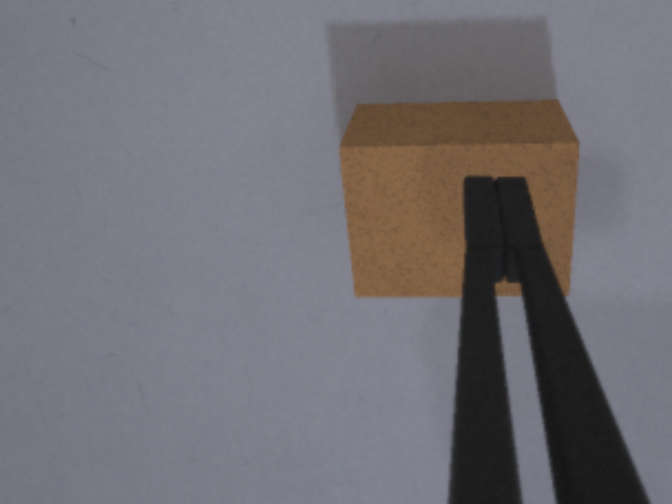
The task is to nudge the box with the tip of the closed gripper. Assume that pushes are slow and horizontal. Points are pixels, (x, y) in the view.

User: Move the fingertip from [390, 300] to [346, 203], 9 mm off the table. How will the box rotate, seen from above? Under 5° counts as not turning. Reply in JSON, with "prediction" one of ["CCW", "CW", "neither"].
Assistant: {"prediction": "CW"}
